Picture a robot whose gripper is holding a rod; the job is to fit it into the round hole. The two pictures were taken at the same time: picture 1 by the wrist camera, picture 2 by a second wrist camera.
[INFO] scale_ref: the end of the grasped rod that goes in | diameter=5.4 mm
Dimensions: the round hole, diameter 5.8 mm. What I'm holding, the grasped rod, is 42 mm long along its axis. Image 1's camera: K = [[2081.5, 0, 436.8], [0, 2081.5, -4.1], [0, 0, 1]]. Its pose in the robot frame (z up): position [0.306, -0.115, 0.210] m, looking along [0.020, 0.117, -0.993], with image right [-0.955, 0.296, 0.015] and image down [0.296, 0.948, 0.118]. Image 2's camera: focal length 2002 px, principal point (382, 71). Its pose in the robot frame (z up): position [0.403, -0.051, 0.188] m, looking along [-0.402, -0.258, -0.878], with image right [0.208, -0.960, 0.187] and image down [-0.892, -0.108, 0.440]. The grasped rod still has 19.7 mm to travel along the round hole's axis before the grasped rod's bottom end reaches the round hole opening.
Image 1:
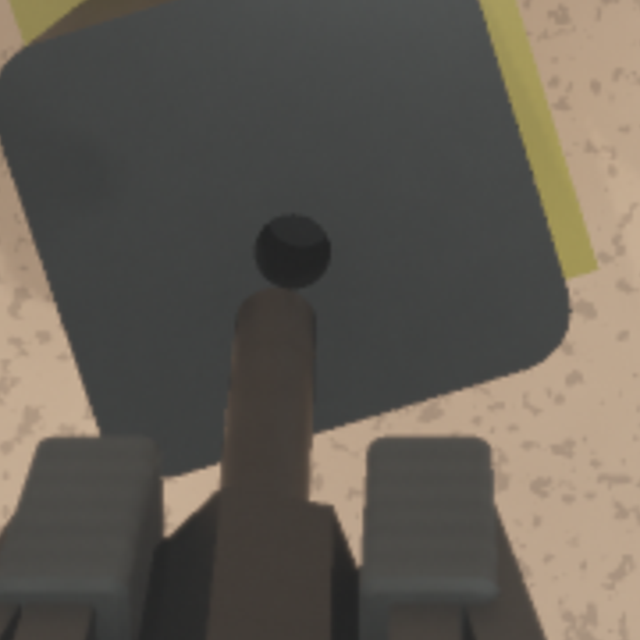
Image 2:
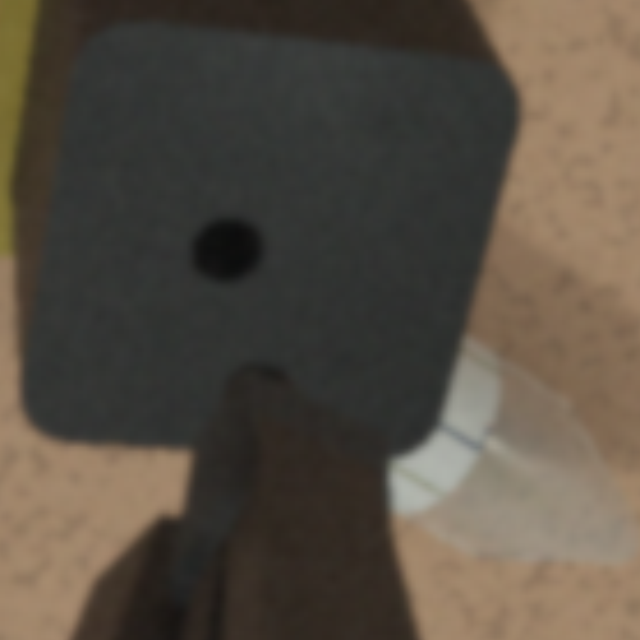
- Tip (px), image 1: (276, 322)
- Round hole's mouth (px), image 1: (292, 251)
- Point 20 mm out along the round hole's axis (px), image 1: (276, 324)
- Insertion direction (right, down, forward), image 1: [-0.02, -0.12, 0.99]
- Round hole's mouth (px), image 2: (227, 250)
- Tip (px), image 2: (261, 398)
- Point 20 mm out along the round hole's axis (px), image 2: (261, 401)
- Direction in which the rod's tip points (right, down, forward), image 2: [0.09, -0.32, 0.94]
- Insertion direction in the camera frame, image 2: [-0.19, -0.44, 0.88]
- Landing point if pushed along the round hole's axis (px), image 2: (228, 250)
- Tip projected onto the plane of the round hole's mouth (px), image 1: (292, 251)
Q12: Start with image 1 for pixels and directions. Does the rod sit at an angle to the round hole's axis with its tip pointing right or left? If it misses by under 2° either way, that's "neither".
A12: neither
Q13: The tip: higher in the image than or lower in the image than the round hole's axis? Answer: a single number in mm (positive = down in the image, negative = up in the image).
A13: 0.0
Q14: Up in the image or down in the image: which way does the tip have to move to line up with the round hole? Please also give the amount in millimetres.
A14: 0.0 mm
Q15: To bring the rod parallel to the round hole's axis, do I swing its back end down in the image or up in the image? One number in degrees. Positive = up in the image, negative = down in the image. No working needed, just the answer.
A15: 17.9
